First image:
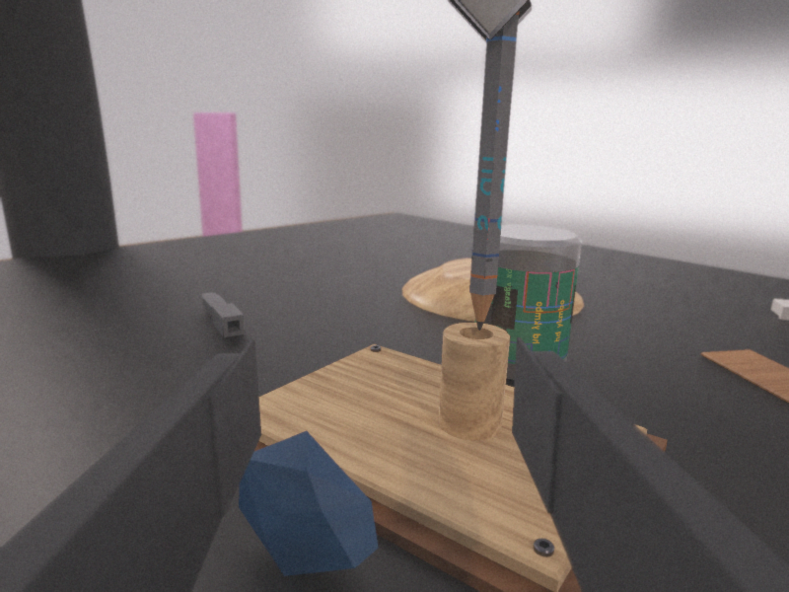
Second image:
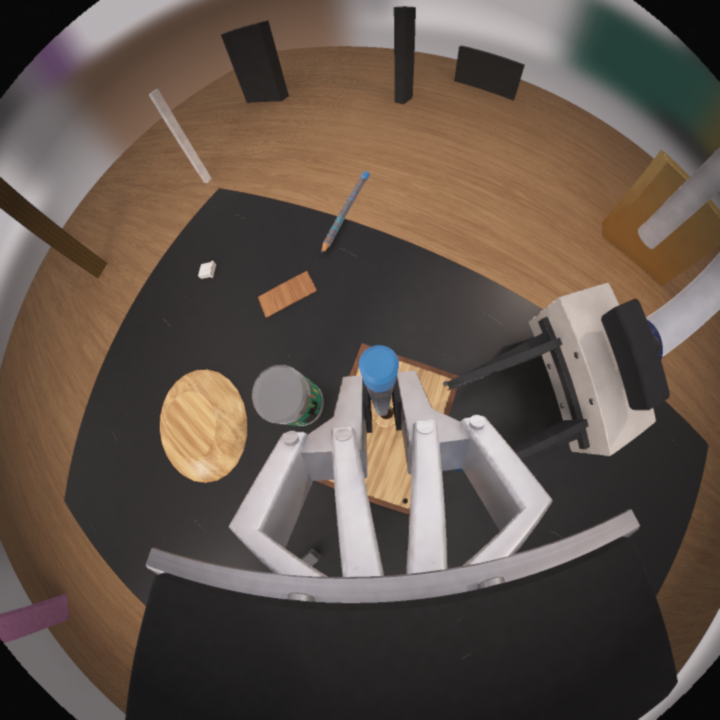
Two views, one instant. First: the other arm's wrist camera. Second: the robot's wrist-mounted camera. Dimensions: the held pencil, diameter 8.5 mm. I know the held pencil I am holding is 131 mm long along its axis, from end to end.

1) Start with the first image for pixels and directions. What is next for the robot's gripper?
Shift the held pencil 0.8 mm left and 2.6 mm closer to the camera. Then guide it straight in.
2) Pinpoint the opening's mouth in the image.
(476, 333)
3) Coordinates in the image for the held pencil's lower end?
(479, 329)
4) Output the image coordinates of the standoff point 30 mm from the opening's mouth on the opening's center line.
(483, 231)
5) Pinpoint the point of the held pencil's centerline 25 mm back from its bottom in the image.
(485, 246)
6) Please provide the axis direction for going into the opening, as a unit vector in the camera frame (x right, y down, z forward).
[-0.03, 0.96, 0.29]
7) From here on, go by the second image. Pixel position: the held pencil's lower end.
(382, 411)
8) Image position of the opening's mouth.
(386, 412)
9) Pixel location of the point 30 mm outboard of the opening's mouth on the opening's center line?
(387, 408)
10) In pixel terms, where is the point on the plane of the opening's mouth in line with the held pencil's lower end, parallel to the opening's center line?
(382, 411)
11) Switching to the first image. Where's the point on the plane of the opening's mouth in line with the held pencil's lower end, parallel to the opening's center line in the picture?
(479, 330)
